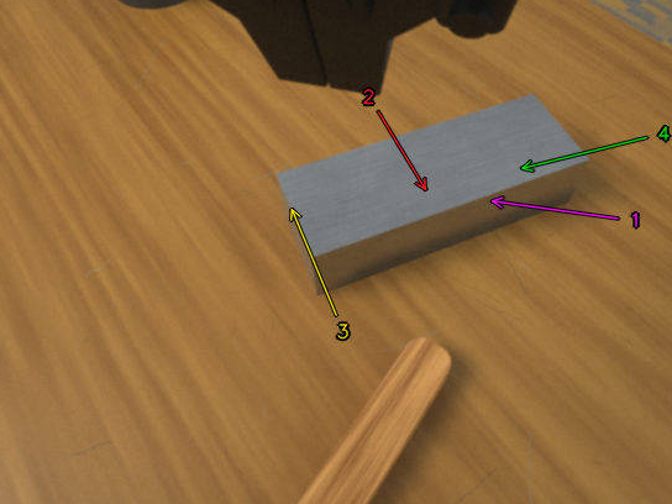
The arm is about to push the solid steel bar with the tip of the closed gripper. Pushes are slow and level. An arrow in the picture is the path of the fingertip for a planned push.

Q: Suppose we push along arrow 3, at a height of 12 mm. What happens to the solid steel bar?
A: It slides, and turns clockwise by about 30° (seen from above).
